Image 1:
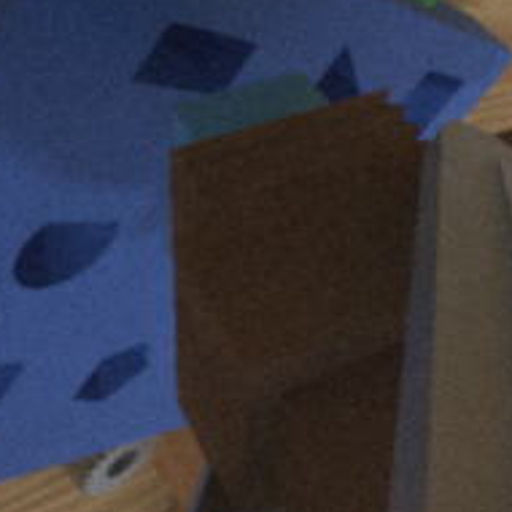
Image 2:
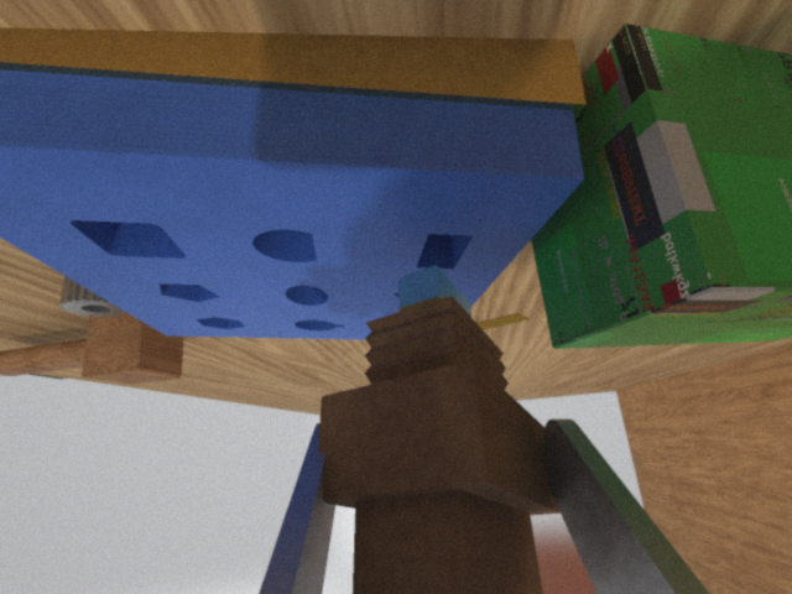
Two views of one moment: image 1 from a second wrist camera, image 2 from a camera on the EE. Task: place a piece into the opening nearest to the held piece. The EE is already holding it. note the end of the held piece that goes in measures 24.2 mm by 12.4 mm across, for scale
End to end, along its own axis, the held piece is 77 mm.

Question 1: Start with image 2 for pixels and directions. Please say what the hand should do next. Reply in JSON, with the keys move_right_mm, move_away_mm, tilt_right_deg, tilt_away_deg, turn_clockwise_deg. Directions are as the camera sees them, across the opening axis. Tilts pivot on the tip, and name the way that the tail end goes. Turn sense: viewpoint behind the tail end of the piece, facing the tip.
{"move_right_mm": 2.4, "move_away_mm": -1.9, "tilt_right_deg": -2, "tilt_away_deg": 14, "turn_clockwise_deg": 36}
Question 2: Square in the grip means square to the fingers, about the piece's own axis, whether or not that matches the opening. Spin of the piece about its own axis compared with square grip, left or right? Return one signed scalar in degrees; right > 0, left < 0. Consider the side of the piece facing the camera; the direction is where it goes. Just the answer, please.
-30
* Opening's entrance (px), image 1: [197, 61]
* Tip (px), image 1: [238, 112]
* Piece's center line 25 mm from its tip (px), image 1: [305, 210]
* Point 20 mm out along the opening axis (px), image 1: [267, 136]
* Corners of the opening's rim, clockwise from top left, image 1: [171, 20], [259, 43], [221, 96], [129, 81]
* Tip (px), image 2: [435, 290]
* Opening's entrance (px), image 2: [442, 253]
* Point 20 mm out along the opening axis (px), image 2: [444, 316]
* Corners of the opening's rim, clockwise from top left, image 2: [428, 233], [473, 235], [453, 269], [415, 267]
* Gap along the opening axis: 11.2 mm
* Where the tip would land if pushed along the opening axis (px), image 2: [434, 256]
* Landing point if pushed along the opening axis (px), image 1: [200, 71]
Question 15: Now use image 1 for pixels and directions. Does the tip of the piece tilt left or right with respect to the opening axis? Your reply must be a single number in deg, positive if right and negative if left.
+6
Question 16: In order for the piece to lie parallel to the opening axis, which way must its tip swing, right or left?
Left
